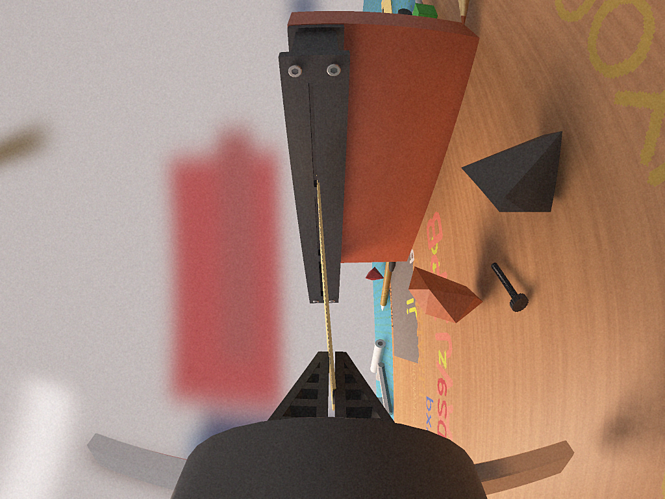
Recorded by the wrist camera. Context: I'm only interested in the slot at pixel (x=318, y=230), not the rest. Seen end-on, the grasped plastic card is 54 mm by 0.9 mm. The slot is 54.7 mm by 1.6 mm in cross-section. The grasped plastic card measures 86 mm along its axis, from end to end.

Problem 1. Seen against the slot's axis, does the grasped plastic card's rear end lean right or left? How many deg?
right, 3°
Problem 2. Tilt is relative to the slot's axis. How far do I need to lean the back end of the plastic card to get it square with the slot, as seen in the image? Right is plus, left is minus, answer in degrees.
-3°
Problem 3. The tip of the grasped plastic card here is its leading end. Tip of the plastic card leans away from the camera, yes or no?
Yes
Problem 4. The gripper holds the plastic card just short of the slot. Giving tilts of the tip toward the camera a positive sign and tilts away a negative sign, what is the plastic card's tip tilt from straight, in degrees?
-3°
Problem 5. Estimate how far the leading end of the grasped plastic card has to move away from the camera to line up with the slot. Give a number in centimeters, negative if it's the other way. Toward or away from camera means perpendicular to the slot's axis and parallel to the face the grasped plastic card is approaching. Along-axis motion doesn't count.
2.37
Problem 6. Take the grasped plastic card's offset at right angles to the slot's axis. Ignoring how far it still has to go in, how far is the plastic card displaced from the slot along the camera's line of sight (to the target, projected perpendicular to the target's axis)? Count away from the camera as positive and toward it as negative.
-23.7 mm
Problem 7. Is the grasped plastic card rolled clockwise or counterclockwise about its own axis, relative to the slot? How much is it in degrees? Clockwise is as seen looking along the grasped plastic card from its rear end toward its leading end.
0°
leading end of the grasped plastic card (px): [319, 216]
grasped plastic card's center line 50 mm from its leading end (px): [326, 311]
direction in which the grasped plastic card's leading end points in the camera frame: [-0.08, -0.81, 0.58]
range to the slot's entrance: 17.7 cm
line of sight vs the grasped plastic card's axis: 48°
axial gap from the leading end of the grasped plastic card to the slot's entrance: 0.92 cm
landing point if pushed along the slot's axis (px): [319, 202]
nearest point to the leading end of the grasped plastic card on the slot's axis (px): [318, 243]
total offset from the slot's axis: 2.37 cm
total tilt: 4°
